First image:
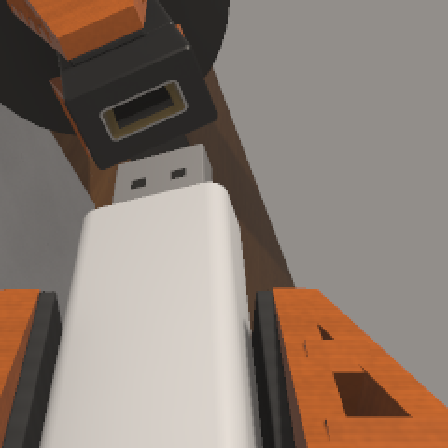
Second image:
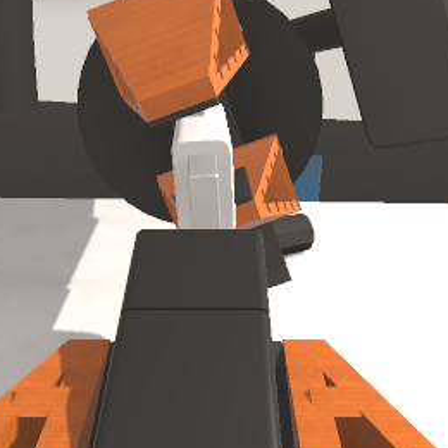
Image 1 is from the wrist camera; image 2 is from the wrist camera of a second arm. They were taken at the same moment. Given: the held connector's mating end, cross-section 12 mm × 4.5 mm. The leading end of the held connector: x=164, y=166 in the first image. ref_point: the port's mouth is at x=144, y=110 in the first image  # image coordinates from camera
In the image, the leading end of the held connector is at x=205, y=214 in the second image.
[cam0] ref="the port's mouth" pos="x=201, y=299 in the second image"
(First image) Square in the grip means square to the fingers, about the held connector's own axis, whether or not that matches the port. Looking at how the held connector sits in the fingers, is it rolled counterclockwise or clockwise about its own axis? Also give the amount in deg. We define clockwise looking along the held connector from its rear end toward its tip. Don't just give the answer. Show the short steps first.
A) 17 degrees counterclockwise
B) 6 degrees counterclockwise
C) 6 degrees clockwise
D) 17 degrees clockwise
Across its tip, its midline runs from x=122, y=176 to x=207, y=155
Square in the fingers, that would run from x=120, y=166 to x=209, y=166
So it's rolled about 17° counterclockwise
Answer: A
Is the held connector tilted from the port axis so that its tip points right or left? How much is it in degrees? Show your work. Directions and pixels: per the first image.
Tip at x=164, y=166
30 mm back along its center line: x=157, y=345
If it were straight, that would be at x=224, y=312
The difference has a component of 75.3 px left
At about 10.41 px/mm, that's 75.3 / 10.41 = 7.2 mm
Its rear end leans asin(7.2 / 30) = 14° that way, so its tip points right
Answer: 14 degrees right
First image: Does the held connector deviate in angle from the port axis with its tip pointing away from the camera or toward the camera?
toward
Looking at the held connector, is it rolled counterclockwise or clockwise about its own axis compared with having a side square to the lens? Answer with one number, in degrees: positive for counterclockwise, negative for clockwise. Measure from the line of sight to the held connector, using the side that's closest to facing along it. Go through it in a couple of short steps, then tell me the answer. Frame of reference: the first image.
Across its tip, its midline runs from x=122, y=176 to x=207, y=155
Square to the camera, that would run from x=120, y=164 to x=209, y=168
So it's rolled about 20° counterclockwise
Answer: 20
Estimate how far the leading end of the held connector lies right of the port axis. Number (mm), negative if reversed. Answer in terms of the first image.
-0.3
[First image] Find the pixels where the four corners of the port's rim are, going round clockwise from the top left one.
x=100, y=113, x=175, y=80, x=186, y=108, x=114, y=140
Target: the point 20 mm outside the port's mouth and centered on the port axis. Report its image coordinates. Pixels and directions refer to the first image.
x=168, y=169
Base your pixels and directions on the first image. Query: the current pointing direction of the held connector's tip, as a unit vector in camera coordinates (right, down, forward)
[0.00, -0.58, 0.81]
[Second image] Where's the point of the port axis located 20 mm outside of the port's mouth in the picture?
x=205, y=208
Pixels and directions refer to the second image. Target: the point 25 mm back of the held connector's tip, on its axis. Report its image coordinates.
x=203, y=167
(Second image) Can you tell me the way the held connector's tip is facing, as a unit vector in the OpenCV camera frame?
[0.04, 0.36, -0.93]
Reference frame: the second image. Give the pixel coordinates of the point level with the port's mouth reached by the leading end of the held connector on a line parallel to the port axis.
x=201, y=301
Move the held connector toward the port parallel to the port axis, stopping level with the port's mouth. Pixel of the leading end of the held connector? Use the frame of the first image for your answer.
x=142, y=111
